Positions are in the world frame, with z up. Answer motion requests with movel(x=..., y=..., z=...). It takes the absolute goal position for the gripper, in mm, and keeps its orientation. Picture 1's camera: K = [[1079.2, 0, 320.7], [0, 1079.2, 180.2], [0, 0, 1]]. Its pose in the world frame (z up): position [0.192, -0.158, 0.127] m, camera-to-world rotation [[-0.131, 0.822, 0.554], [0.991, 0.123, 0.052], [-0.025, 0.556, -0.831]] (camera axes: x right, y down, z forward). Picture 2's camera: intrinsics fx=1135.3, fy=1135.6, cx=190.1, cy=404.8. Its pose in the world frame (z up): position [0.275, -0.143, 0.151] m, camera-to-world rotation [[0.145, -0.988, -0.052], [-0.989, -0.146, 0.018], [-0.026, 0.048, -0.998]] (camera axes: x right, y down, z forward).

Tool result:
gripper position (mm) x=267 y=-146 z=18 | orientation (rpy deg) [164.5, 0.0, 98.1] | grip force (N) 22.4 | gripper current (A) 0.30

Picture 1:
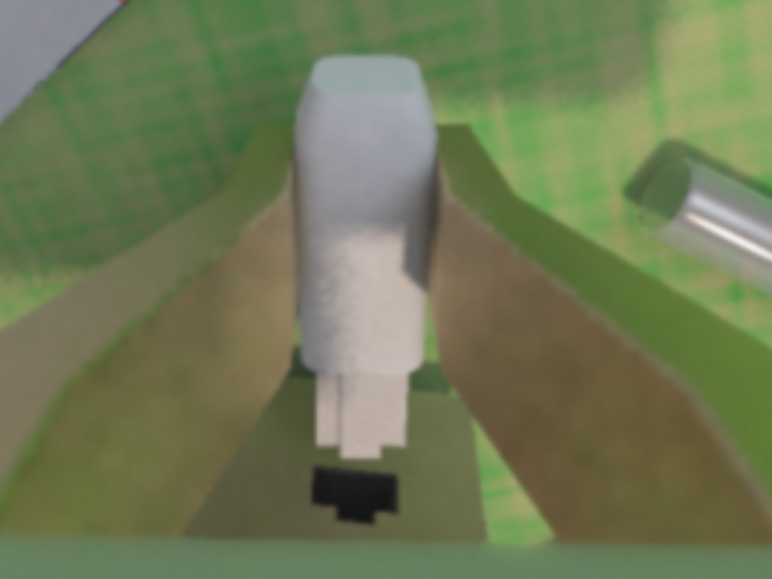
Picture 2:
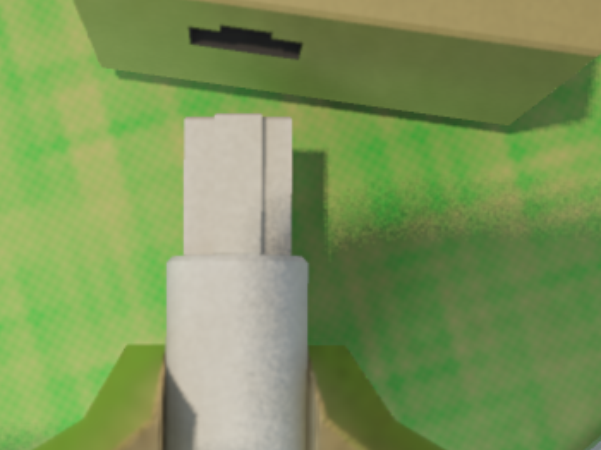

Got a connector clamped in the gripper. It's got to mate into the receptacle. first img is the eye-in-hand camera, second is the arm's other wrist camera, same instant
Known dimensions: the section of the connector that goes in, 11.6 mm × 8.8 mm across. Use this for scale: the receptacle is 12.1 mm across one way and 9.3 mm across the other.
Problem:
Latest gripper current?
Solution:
0.30 A
